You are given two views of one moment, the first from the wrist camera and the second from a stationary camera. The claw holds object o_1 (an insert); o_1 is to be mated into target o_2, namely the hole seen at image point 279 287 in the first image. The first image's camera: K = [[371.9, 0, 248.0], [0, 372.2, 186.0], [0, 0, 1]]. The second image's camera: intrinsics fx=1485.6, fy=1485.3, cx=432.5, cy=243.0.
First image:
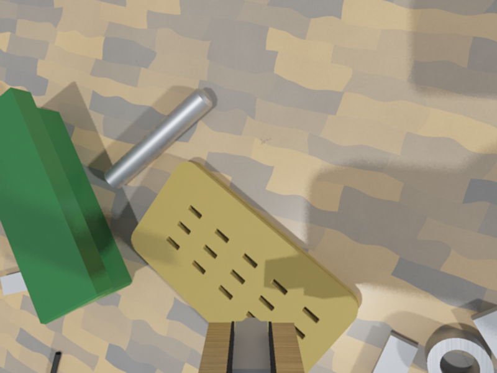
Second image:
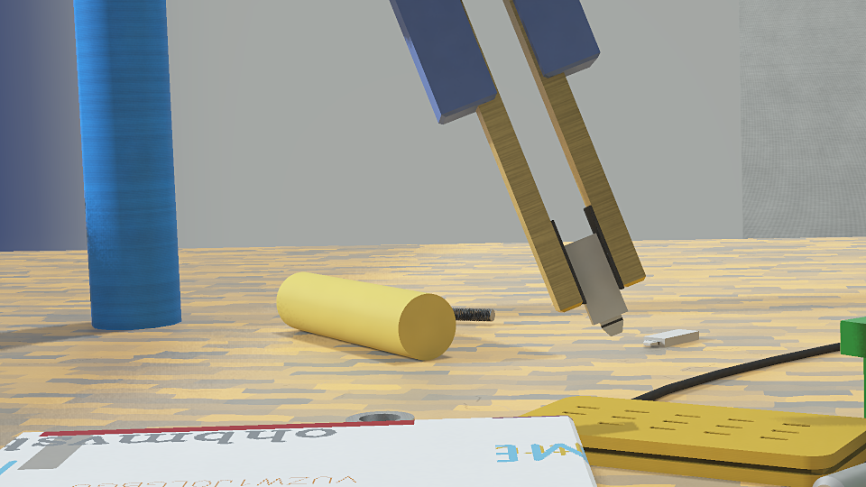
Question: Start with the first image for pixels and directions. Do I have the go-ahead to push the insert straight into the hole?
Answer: No. Swing the insert's tail end 19° left and 8° up in the image, pivoting on its tip. Turn it 36° clockwise, as seen from its tail end. Shift the insert 3.2 mm right and 4.3 mm up in the image. Then slide it straight in.
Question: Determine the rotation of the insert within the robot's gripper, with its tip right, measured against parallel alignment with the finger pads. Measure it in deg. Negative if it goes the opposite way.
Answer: 0
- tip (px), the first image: x=251, y=318
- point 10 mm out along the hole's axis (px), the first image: x=272, y=294
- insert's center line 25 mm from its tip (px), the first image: x=251, y=365
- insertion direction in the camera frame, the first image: [0.34, -0.02, 0.94]
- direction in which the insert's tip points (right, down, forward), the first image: [0.01, -0.17, 0.99]
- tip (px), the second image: x=616, y=334
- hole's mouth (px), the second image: x=610, y=423
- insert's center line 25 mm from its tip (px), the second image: x=583, y=252
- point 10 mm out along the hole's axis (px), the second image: x=609, y=388
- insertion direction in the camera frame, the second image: [0.04, 1.00, 0.09]
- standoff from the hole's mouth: 24.7 mm
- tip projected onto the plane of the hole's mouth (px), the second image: x=618, y=419
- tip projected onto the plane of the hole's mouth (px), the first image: x=271, y=296
